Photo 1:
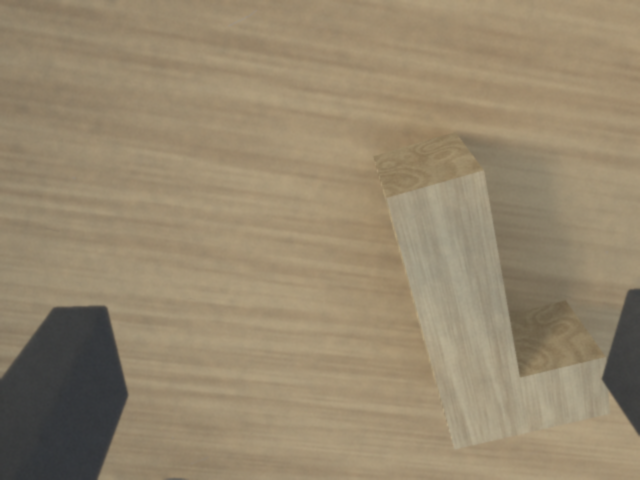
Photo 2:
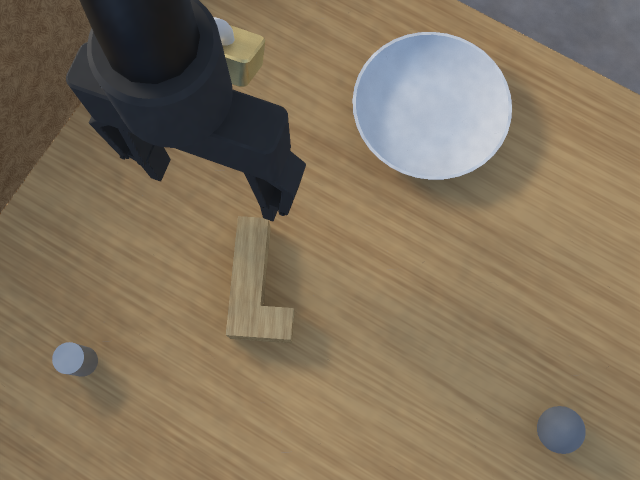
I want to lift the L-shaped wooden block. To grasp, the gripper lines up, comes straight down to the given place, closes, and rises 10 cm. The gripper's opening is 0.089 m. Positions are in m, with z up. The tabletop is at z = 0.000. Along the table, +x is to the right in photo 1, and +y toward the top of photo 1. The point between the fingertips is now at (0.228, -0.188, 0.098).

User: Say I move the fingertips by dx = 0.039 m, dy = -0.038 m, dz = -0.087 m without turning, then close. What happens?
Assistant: It's held firmly, and lifts cleanly.

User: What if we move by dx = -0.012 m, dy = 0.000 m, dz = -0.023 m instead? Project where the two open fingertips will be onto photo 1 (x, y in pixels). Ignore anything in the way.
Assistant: (89, 283) and (505, 271)

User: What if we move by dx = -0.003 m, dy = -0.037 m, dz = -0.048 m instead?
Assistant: (176, 341) and (488, 331)

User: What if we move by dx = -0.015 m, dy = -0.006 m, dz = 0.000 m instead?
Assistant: (42, 380) and (526, 364)

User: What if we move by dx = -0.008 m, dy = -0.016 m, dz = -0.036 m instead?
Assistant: (139, 308) and (496, 297)
